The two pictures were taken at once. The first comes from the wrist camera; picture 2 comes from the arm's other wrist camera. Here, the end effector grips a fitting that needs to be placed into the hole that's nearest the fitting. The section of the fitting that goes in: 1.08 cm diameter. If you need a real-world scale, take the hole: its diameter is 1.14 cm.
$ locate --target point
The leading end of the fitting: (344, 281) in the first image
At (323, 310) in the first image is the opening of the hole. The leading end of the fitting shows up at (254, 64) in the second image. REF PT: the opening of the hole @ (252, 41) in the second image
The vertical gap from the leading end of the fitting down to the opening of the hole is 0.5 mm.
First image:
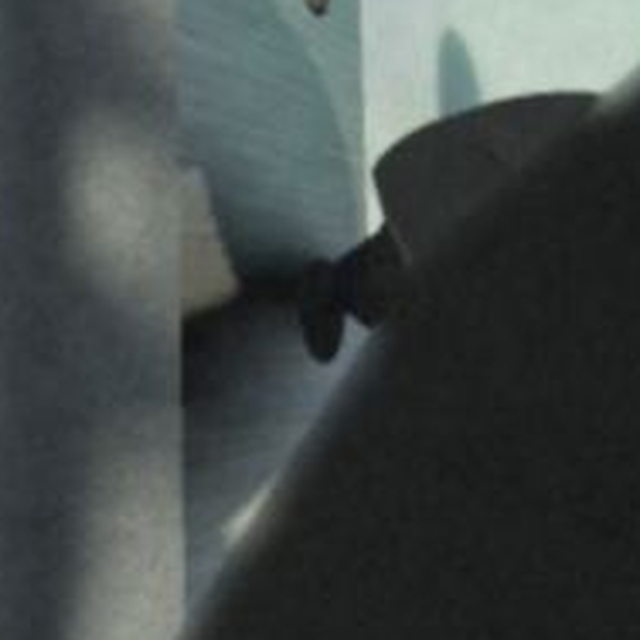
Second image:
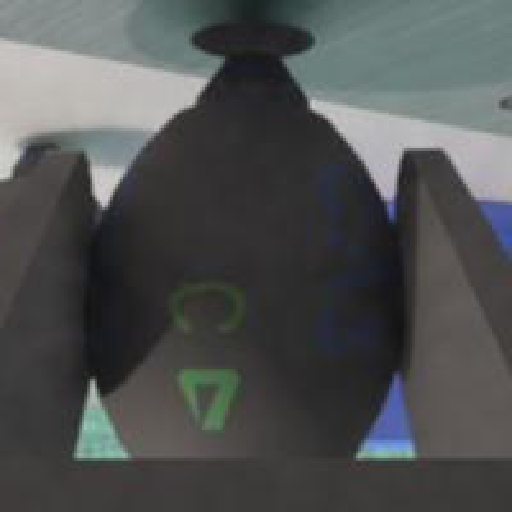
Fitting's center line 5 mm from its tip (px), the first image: (386, 283)
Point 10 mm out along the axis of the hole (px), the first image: (415, 307)
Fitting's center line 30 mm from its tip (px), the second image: (241, 378)
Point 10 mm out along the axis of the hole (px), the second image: (251, 148)
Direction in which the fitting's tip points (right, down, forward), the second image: [0.04, -0.96, 0.28]
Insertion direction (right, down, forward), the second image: [0.01, -0.98, 0.18]
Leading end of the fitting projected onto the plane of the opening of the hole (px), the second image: (254, 59)
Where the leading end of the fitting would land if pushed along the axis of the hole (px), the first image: (340, 281)

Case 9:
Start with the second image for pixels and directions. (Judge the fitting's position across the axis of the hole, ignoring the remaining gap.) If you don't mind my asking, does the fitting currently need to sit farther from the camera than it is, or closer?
closer

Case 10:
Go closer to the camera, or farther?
Closer.

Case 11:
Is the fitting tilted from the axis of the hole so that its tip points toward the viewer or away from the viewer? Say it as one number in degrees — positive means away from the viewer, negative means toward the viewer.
6

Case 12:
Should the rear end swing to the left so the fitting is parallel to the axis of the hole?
No

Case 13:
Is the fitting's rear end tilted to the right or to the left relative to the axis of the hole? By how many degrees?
Left, 2°
